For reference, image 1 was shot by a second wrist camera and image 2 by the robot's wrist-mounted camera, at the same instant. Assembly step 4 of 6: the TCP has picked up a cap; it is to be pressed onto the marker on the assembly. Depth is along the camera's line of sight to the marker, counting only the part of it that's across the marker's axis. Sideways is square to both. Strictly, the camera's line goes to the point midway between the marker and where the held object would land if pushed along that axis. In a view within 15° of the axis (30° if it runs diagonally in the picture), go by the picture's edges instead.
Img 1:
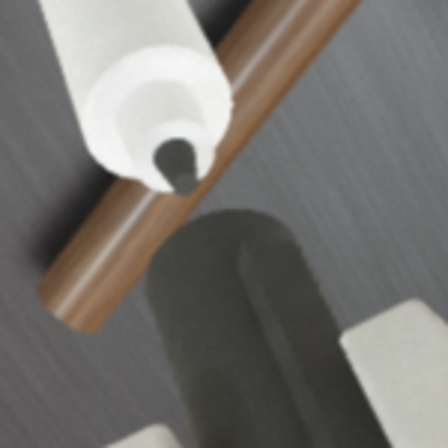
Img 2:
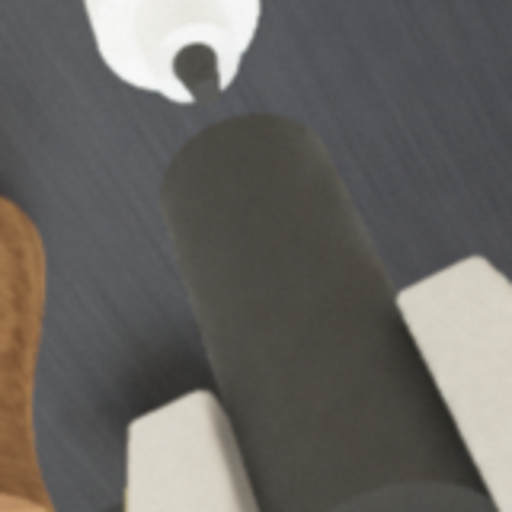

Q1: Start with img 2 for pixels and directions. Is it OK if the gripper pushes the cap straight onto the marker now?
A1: Yes. It's lined up and straight, so push it straight on.
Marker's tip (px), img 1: (185, 184)
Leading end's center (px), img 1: (222, 274)
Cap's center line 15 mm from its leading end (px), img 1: (266, 379)
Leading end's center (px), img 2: (245, 186)
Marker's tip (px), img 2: (206, 92)
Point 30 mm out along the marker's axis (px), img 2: (288, 294)
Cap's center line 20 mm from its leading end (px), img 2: (306, 339)
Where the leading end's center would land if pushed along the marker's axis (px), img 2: (206, 92)
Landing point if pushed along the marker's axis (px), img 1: (185, 184)

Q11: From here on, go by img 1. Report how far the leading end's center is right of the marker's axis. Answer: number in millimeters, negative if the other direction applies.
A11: 0.0
